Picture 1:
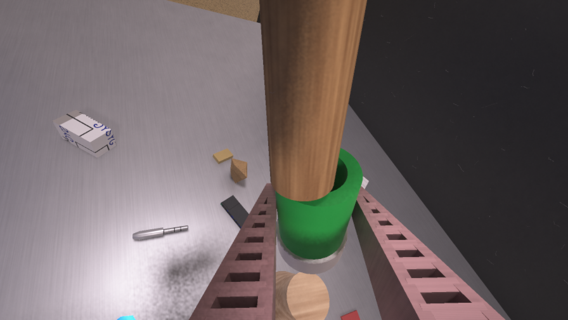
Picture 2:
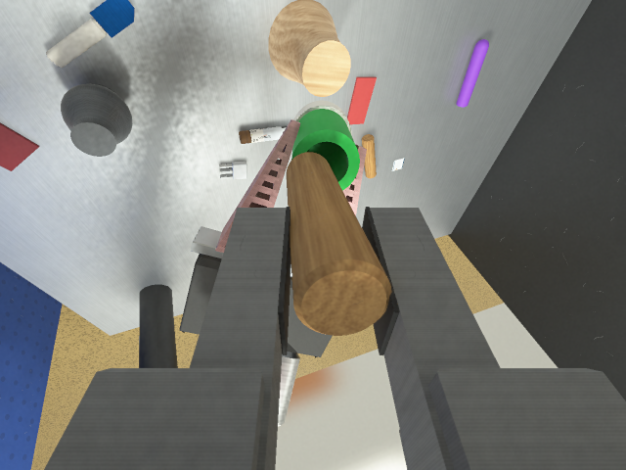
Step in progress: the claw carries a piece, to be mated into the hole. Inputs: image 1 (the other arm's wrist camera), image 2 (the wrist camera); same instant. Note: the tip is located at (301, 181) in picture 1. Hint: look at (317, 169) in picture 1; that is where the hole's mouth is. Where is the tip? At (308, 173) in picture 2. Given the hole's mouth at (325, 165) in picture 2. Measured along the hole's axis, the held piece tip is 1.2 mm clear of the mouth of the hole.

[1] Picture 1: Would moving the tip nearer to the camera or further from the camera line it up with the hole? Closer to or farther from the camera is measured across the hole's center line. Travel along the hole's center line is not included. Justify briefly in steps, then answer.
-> Picture 1: tip at (301, 181), hole at (317, 169)
Picture 2: tip at (308, 173), hole at (325, 165)
Let g be the gap along the axis, d the offset away from picture 1's camera, and s the offset to the right in picture 1
s ≈ -4.6 mm
In picture 1 it looks -4.1 mm out along the axis: 0.7 g + 0.71 d + 0.03 s = -4.1
In picture 2 it looks 2.4 mm out along the axis: 0.37 g - 0.71 d + 0.6 s = 2.4
Solving: g = 1.1 mm, d = -6.7 mm
Answer: Further
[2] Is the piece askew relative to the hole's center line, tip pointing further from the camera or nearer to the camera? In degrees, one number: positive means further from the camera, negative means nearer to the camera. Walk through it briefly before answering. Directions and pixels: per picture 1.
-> If it were straight, the piece would be seen about 41° from end-on
It's seen about 48° from end-on
Its tail end leans 48 - 41 = 7° further from the camera, so its tip points nearer to the camera
Answer: -7
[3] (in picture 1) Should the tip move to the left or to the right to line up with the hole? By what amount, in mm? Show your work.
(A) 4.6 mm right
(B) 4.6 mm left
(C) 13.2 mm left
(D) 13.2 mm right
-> Tip at (301, 181), hole at (317, 169)
Gap along the axis ≈ 1.2 mm
Pushed straight in, it lands at (301, 183)
Its miss has a component of 14.4 px to the left
Scale that way ≈ 3.14 px/mm
Offset = 14.4 / 3.14 = 4.6 mm
Answer: A
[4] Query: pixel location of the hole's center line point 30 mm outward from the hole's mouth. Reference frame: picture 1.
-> (326, 79)
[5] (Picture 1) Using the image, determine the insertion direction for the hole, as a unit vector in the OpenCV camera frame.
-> [0.03, 0.71, 0.70]
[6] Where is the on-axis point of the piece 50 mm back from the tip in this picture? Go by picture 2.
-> (323, 228)
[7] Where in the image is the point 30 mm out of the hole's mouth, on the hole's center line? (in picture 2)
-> (330, 198)
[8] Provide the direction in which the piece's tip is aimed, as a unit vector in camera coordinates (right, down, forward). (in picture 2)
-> [-0.07, -0.50, 0.86]
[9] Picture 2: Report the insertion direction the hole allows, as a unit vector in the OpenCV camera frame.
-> [0.00, -0.59, 0.81]
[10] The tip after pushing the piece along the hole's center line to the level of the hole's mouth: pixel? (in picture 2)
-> (308, 172)
